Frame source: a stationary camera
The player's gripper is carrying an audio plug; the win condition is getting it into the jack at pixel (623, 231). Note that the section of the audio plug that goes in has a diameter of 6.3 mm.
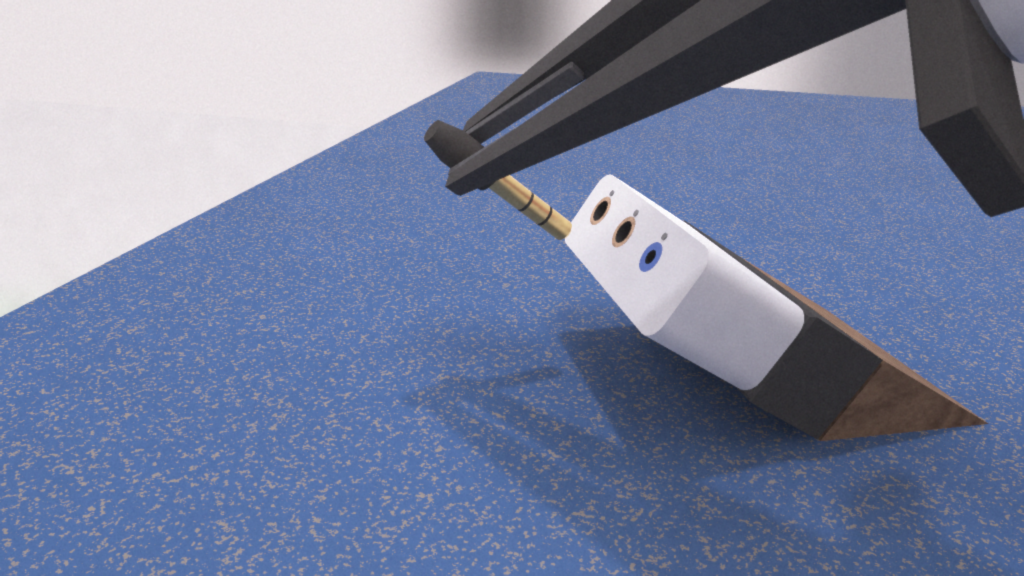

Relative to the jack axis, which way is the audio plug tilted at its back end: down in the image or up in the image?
up
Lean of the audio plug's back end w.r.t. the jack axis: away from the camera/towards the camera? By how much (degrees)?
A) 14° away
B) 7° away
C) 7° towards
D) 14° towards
C
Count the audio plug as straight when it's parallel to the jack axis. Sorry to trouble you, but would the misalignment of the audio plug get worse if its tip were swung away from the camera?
Yes
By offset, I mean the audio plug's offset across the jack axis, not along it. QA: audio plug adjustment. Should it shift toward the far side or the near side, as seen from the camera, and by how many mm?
Near side, 11 mm
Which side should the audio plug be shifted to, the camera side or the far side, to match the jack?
The camera side, 11 mm.
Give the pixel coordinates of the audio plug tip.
(566, 232)
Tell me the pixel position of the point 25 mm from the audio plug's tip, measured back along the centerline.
(503, 185)
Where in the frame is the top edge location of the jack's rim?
(630, 221)
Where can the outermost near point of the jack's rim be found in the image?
(628, 234)
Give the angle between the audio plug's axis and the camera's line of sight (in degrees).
59
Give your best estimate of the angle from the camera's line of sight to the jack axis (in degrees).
62
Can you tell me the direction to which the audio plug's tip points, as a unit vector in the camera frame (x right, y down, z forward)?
[0.72, 0.48, 0.50]
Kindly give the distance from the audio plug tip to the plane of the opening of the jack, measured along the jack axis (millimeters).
10
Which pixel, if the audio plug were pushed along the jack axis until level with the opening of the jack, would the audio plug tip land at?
(593, 248)
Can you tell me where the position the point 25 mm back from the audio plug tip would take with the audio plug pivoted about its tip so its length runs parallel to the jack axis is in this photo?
(495, 190)
